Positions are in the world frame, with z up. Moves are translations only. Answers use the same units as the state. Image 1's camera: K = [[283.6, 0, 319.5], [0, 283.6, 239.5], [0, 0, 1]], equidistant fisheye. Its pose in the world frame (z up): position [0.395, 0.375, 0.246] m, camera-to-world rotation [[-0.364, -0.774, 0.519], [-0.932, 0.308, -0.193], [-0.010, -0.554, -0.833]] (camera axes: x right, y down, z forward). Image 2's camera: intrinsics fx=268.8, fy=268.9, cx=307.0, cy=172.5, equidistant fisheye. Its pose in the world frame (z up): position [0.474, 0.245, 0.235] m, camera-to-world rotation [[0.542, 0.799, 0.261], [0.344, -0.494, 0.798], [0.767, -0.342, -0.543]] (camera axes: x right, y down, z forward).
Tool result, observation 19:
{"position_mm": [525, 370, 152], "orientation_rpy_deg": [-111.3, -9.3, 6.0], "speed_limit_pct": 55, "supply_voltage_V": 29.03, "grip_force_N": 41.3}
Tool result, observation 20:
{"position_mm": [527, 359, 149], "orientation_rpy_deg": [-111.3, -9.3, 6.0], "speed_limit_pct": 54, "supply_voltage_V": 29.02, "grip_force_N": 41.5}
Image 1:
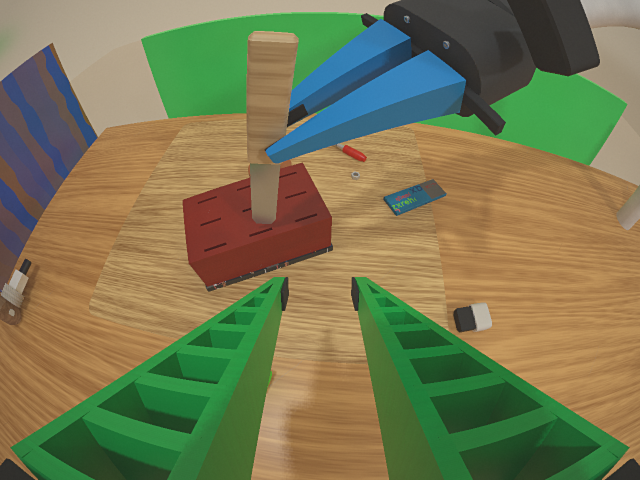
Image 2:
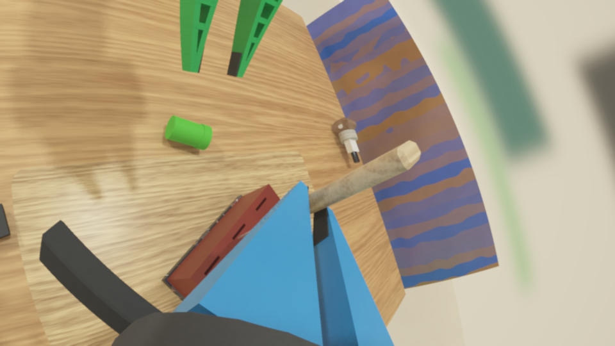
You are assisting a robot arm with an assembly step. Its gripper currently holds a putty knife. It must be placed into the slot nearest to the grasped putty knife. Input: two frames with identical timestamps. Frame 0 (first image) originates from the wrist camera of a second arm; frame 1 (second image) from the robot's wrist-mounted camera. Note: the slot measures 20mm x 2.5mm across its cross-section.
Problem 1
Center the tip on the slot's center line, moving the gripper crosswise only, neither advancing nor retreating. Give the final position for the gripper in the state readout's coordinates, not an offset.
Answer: [525, 364, 149]

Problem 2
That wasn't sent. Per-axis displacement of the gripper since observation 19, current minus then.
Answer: [2, -11, -3]
